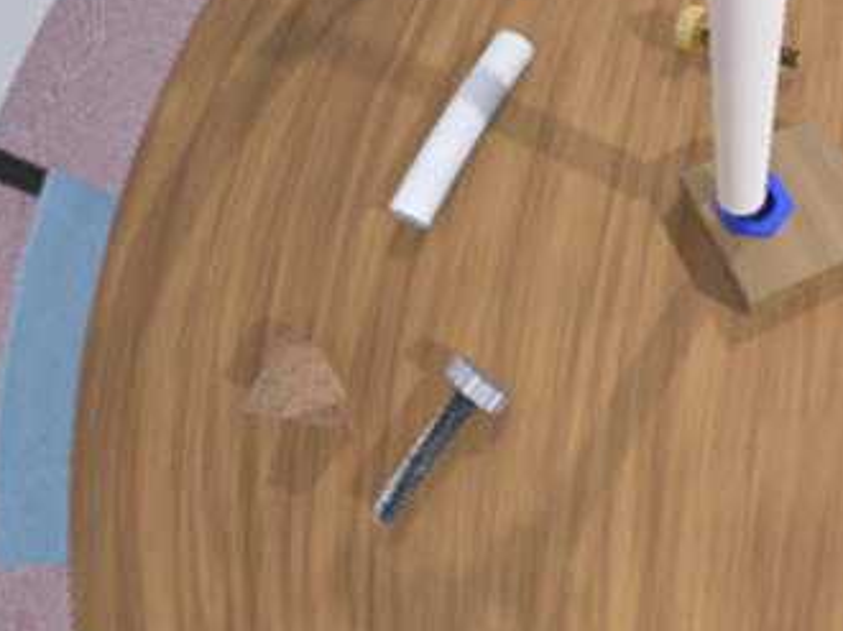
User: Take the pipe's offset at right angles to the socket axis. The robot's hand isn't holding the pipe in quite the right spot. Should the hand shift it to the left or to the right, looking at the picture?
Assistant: It should shift it to the right.
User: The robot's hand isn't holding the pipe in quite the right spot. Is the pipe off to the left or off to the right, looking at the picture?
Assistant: It's off to the left.
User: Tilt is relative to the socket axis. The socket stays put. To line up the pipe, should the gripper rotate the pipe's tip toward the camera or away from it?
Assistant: Rotate the tip 2° away from the camera.
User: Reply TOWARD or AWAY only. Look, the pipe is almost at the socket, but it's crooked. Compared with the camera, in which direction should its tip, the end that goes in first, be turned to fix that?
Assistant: AWAY
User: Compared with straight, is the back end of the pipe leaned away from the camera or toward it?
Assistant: Away from the camera
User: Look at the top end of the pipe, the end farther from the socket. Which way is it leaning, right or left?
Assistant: Right
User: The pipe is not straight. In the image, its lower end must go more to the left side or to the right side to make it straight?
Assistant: right
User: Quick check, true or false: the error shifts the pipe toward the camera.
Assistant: True
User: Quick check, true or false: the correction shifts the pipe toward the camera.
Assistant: False
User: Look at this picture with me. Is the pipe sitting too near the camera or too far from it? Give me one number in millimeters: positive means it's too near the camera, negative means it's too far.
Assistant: +3 mm
